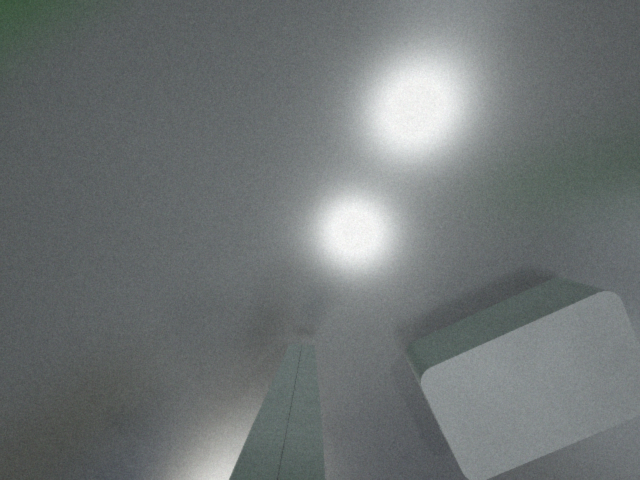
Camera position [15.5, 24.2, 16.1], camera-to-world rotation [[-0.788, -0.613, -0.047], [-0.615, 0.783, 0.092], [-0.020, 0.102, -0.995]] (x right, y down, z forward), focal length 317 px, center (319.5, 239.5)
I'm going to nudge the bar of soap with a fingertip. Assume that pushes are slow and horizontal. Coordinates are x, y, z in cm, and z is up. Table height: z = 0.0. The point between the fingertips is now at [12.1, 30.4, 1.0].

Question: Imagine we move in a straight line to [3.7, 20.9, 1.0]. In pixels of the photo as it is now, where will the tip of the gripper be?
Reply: [561, 304]

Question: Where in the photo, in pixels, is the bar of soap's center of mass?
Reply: [520, 373]

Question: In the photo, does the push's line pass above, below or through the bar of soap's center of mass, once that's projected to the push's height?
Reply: Above it

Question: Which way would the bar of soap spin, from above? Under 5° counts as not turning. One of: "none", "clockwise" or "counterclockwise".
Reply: clockwise
